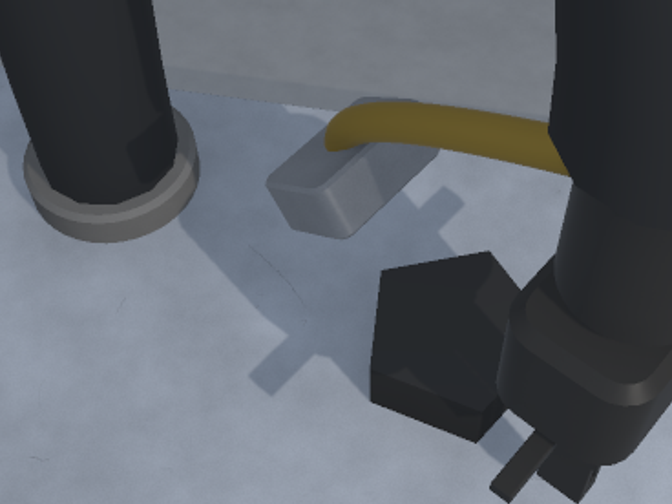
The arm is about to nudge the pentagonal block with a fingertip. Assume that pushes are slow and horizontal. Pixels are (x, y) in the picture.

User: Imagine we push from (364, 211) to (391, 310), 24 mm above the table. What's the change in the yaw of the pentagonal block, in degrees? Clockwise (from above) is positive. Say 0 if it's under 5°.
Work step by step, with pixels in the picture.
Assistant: In the picture, it goes mostly down.
The center of mass is at (453, 342). Projected to the push's height, it's at (454, 333).
The push's line passes left of the center of mass.
Pushing down, left of the center of mass, turns it counterclockwise.
Answer: -23
